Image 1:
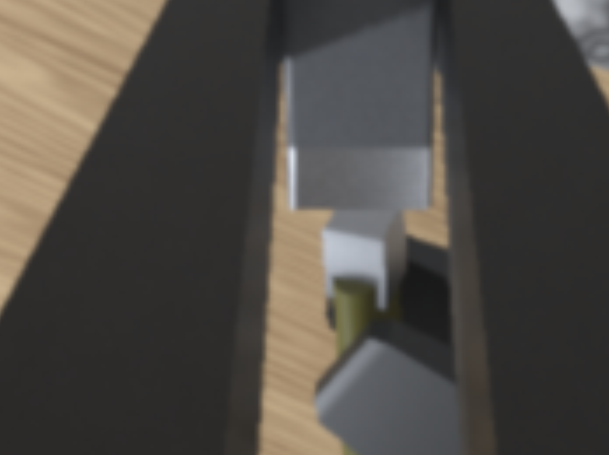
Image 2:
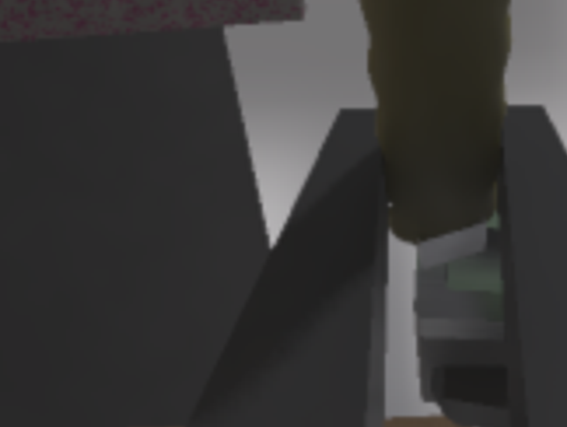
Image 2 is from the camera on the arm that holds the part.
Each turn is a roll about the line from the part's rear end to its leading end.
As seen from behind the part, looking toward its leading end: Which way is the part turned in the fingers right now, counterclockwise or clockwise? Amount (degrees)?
counterclockwise, 17°
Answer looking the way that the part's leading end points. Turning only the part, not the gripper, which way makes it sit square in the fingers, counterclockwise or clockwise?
clockwise
